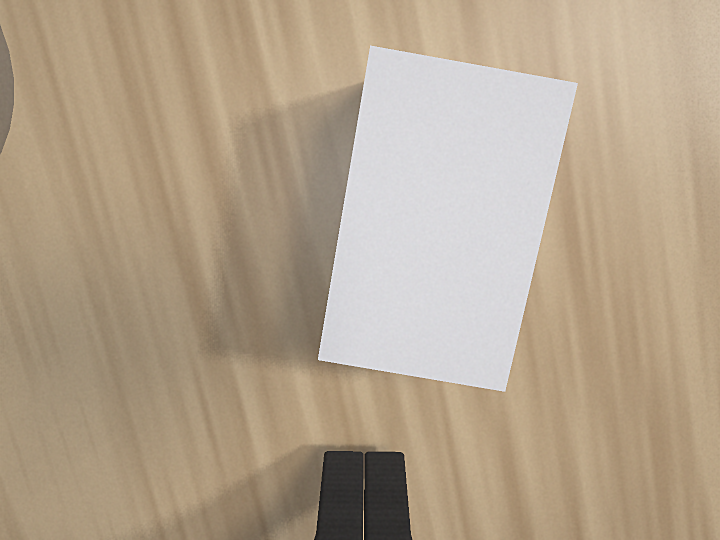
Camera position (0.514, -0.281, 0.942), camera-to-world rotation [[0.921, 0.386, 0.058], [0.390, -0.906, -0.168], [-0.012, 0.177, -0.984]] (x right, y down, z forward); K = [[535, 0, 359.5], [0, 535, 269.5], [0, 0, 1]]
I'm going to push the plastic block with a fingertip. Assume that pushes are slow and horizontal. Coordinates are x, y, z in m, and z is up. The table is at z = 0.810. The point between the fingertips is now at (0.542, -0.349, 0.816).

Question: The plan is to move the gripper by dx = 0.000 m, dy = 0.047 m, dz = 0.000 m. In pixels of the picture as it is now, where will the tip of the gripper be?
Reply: (440, 298)

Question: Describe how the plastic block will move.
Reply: It slides, and turns counterclockwise by about 10° (seen from above).

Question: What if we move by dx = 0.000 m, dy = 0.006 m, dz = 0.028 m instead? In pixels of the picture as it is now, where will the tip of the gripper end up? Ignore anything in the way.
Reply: (375, 511)
